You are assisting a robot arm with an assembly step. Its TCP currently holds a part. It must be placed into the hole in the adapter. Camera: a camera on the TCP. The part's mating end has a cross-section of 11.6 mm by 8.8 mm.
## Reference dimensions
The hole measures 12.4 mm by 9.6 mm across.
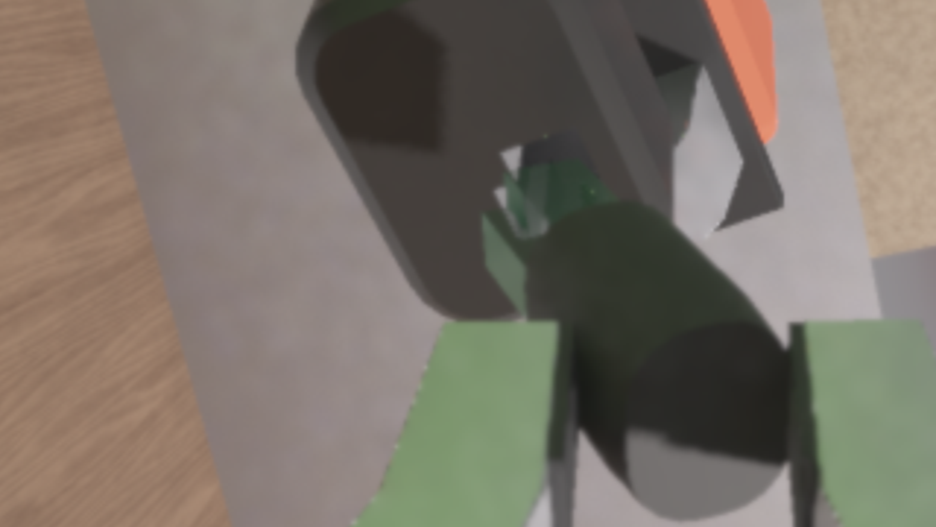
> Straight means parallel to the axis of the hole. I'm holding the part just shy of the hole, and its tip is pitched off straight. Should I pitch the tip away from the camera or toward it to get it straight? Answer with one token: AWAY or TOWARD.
TOWARD

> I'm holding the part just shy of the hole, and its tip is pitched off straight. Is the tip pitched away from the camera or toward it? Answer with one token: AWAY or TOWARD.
AWAY

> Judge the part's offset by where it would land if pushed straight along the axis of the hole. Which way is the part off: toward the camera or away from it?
Toward the camera, 3.6 mm.

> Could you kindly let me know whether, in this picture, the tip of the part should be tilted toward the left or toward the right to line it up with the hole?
The tip should be tilted toward the right.

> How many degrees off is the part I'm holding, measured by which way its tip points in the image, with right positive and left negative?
-20°

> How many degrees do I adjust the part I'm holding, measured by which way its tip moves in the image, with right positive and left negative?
20°

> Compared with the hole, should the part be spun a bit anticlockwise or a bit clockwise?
anticlockwise

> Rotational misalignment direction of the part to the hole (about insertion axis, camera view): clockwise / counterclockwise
clockwise

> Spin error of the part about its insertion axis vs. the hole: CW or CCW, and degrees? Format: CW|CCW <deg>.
CW 21

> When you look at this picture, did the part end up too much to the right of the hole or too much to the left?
left
